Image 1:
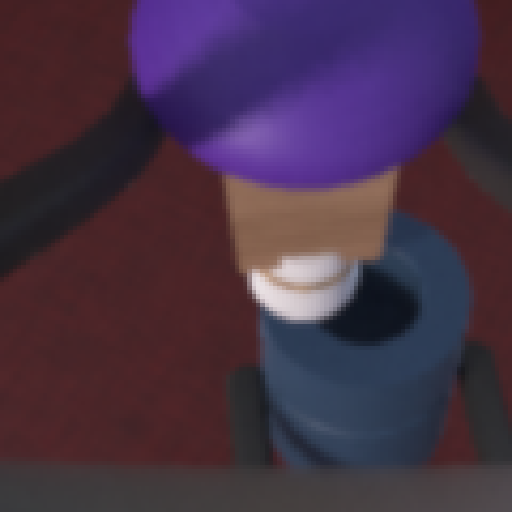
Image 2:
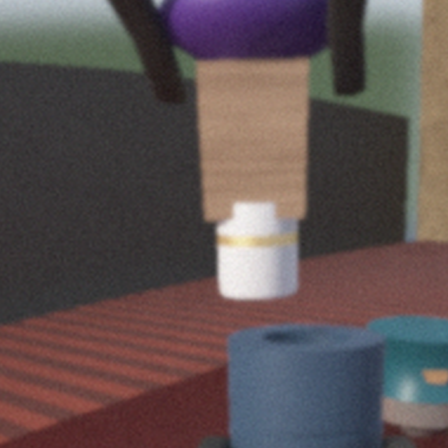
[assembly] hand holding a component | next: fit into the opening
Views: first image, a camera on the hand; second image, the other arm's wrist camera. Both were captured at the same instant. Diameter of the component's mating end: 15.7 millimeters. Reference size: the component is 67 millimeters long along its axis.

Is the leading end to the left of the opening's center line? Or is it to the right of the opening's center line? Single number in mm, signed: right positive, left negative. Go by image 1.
-9

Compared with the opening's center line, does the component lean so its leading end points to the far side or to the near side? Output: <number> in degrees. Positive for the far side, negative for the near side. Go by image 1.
4

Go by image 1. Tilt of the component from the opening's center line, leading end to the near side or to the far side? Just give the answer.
Far side

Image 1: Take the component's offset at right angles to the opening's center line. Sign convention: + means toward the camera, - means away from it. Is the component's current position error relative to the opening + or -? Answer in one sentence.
The error is +.

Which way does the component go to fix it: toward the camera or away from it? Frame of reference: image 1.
Away from the camera, 3 mm.

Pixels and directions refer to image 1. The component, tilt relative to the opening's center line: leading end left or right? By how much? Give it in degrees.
0 deg

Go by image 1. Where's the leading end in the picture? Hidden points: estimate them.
(303, 274)

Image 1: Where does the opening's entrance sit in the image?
(365, 292)

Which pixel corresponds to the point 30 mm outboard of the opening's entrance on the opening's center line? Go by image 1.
(374, 177)

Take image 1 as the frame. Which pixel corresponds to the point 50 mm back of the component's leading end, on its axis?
(305, 69)

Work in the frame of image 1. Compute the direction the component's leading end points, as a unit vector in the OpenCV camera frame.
[0.00, 0.62, 0.79]

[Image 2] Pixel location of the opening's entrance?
(306, 336)

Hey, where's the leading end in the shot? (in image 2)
(258, 291)

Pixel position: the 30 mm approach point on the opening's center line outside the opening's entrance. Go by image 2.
(306, 191)

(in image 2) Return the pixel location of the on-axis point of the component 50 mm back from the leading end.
(254, 46)

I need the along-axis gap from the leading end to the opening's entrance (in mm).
9 mm

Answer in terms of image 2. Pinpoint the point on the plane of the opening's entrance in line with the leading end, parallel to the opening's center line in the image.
(259, 337)

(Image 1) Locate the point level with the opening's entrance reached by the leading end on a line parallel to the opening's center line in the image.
(303, 307)

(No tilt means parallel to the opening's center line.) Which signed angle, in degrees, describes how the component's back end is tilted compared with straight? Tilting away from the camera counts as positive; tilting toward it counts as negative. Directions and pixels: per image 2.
-4°

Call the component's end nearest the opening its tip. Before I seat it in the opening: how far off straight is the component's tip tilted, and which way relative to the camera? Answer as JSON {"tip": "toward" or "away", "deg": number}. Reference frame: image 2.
{"tip": "away", "deg": 4}
